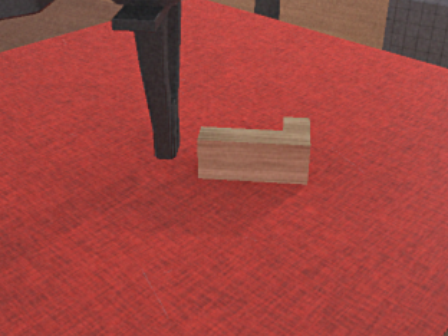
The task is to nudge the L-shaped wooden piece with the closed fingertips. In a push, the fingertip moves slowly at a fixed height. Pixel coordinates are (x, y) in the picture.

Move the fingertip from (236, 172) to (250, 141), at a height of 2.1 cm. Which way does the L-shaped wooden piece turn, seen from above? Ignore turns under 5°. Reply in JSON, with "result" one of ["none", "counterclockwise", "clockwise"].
{"result": "clockwise"}
